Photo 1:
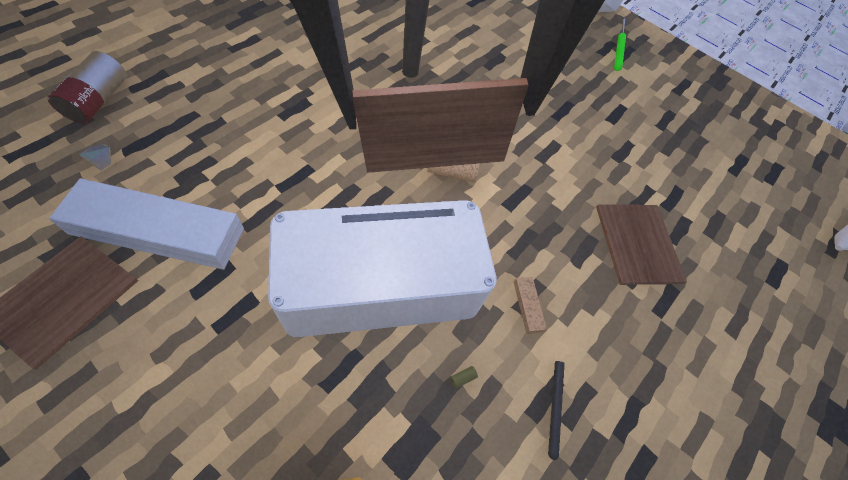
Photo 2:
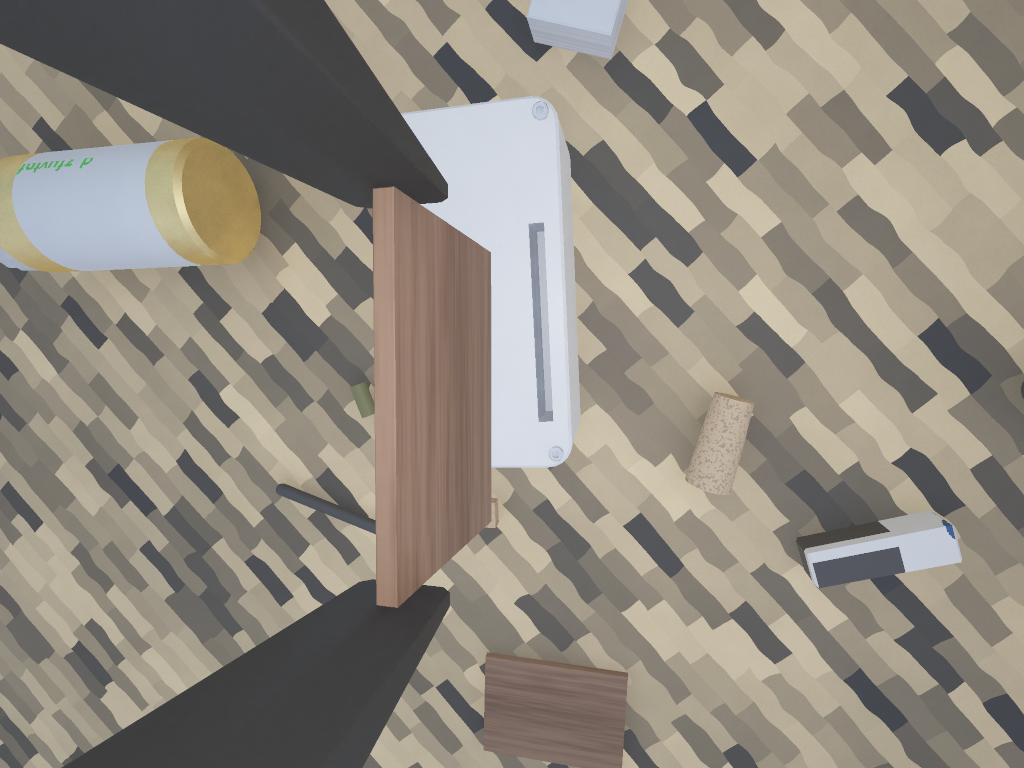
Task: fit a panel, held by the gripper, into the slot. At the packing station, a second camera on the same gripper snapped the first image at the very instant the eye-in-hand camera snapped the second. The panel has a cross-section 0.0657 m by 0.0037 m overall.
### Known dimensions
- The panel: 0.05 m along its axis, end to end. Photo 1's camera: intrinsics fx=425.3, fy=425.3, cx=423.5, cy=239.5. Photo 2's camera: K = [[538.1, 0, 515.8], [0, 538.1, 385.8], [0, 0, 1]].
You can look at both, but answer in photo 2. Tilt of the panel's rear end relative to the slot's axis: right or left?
left
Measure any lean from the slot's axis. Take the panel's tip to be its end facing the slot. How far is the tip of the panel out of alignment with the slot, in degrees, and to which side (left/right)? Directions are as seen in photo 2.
4 degrees, right
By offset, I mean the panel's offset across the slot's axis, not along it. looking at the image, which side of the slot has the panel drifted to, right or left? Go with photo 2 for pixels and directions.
left
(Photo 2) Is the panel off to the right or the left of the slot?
It's off to the left.
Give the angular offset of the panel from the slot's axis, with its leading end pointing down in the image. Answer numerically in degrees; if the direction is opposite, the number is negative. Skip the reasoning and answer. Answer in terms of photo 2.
+6
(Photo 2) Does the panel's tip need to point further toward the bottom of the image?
No
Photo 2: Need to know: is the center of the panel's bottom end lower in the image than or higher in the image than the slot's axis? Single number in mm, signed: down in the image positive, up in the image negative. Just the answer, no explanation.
+13.8
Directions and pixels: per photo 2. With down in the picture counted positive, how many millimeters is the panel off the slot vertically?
13.8 mm
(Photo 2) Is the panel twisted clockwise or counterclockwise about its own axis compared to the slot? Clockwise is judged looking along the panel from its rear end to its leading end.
clockwise
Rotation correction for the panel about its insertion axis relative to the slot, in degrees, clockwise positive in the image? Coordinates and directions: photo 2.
-2
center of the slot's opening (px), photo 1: (399, 215)
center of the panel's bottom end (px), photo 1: (435, 164)
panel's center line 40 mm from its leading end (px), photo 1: (439, 105)
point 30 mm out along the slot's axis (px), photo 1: (402, 185)
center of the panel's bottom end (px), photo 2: (484, 387)
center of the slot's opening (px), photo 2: (541, 324)
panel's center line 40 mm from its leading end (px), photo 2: (412, 396)
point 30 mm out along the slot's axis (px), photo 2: (526, 327)
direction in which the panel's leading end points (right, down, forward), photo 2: [0.26, -0.04, 0.97]
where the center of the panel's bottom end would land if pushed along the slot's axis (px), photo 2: (523, 364)
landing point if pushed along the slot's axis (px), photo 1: (423, 224)
